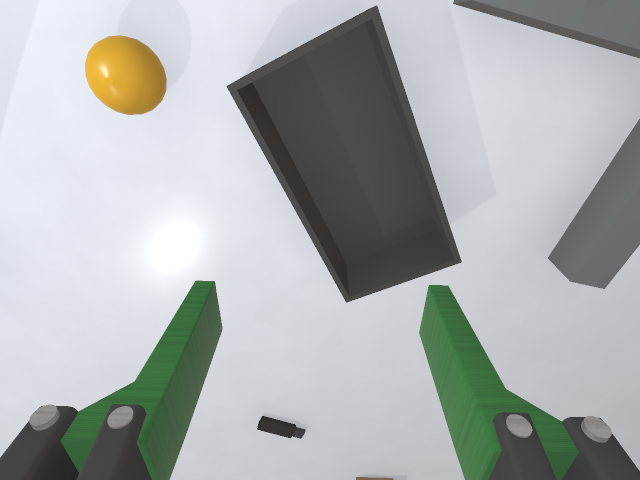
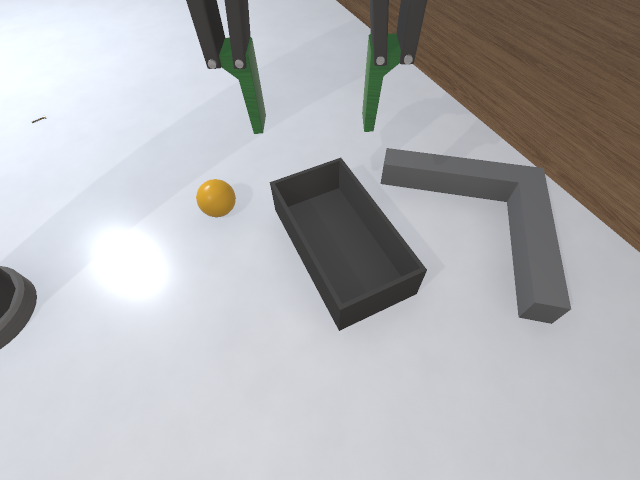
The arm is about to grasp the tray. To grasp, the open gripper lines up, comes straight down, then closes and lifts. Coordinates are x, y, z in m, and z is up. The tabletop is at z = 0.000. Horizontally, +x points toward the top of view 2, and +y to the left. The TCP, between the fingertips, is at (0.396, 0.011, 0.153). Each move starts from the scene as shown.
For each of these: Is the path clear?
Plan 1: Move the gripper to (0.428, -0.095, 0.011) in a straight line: No.
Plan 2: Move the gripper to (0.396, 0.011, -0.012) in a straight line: No.
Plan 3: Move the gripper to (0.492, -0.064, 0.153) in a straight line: Yes.
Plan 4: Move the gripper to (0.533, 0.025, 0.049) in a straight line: Yes.
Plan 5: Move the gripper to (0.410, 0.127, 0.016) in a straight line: Yes.
